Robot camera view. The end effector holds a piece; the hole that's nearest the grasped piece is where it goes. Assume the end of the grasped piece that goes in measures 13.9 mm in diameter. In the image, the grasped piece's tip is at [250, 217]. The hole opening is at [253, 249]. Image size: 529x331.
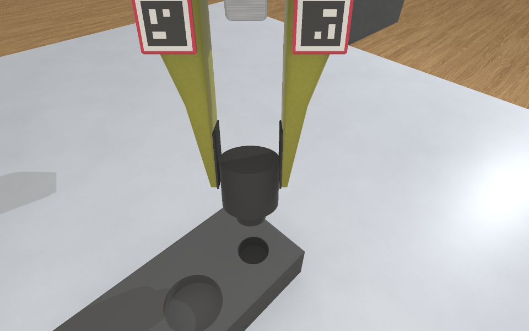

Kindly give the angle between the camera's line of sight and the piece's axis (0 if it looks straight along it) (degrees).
51.4
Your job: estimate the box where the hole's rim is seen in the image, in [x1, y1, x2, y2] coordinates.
[238, 237, 268, 263]
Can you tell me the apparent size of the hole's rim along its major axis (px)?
30
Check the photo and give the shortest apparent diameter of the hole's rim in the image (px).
27
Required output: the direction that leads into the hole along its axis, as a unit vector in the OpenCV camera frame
[-0.02, 0.72, 0.69]
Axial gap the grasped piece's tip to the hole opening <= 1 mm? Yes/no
no
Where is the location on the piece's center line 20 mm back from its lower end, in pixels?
[249, 180]
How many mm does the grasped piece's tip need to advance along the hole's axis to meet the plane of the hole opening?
28.7 mm
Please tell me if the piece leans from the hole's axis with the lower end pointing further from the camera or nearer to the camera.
nearer
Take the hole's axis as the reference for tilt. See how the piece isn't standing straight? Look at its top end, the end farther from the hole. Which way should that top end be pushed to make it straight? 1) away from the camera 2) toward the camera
2
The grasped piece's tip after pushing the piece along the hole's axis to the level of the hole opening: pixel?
[251, 249]
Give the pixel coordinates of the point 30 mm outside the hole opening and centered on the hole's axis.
[252, 215]
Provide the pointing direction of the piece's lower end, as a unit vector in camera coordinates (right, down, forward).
[0.00, 0.88, 0.48]
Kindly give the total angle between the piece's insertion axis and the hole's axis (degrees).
14.8
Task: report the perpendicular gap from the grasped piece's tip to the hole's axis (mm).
0.9
